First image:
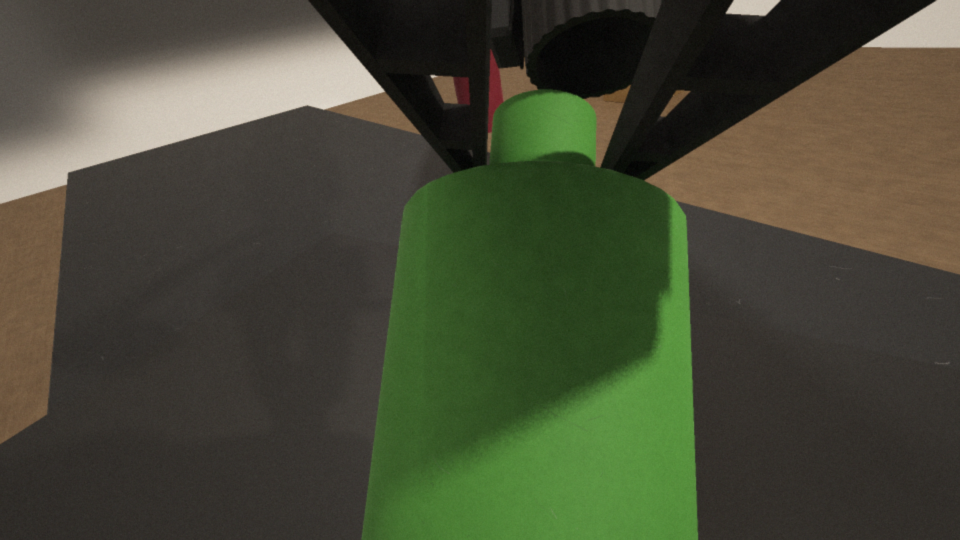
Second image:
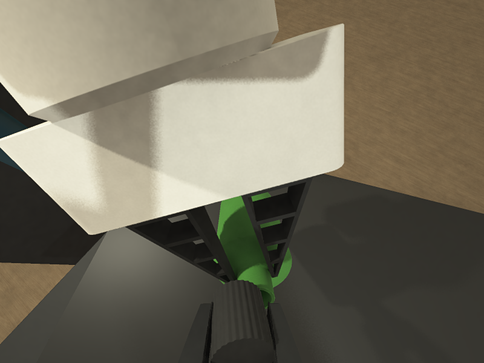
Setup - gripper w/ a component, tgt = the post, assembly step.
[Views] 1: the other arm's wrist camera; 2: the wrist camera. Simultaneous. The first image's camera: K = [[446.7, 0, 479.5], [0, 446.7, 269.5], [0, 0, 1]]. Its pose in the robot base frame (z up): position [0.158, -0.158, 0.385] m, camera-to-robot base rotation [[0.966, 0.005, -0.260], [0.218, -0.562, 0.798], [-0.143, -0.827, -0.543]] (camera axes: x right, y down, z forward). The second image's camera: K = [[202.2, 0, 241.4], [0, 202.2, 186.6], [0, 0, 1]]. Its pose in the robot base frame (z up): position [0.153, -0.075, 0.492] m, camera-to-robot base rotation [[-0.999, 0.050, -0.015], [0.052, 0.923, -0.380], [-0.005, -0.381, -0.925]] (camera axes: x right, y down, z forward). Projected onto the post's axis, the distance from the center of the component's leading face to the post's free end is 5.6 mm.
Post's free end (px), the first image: (543, 120)
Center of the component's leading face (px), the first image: (594, 60)
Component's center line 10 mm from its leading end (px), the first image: (590, 15)
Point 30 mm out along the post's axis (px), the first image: (549, 6)
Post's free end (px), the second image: (256, 300)
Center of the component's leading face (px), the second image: (237, 298)
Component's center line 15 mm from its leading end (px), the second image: (240, 326)
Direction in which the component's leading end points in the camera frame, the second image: [-0.12, -0.36, 0.93]
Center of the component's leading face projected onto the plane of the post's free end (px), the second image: (237, 289)
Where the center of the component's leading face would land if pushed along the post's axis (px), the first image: (593, 86)
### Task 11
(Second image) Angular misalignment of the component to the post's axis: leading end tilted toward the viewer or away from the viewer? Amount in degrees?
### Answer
Away, 5 degrees
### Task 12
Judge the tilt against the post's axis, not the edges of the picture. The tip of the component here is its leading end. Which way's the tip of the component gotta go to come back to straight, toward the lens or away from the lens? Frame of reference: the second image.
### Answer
Toward
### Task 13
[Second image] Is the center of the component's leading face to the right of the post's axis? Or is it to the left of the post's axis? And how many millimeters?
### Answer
Left, 10.6 mm
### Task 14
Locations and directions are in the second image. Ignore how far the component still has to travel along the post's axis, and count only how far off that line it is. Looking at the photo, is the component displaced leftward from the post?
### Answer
Yes
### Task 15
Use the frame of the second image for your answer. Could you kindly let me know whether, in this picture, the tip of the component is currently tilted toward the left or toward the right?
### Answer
The tip is tilted toward the left.
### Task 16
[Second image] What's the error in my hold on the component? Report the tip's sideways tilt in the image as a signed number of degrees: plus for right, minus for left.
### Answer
-5°
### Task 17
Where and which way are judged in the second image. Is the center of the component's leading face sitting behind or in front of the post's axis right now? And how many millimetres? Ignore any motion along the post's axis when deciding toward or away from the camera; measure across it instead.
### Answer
In front, 10.2 mm
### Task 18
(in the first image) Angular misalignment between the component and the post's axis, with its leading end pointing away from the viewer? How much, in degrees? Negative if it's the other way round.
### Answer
4
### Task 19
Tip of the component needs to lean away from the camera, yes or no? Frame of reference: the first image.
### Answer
No
